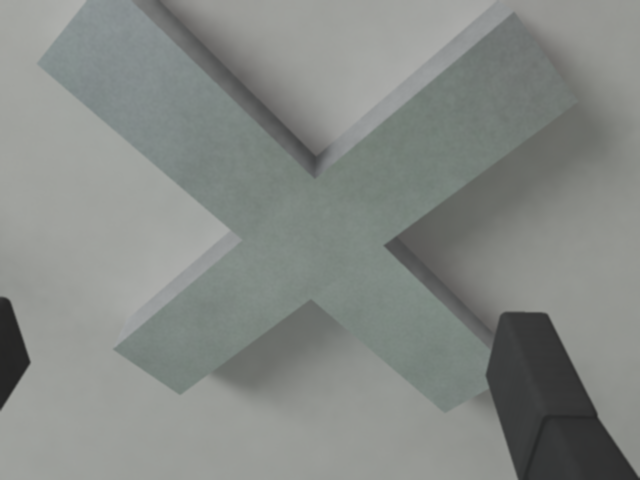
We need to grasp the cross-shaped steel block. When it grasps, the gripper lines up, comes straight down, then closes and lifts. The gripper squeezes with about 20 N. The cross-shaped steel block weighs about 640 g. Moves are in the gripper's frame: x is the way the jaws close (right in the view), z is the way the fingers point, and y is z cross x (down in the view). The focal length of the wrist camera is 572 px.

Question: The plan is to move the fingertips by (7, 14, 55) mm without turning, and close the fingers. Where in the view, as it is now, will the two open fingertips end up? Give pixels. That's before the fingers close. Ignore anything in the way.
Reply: (162, 231) and (458, 240)

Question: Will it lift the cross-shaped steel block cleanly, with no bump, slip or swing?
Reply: Yes.

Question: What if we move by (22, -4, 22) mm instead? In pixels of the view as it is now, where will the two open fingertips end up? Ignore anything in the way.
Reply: (185, 242) and (583, 254)

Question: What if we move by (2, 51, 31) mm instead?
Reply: (138, 404) and (434, 413)
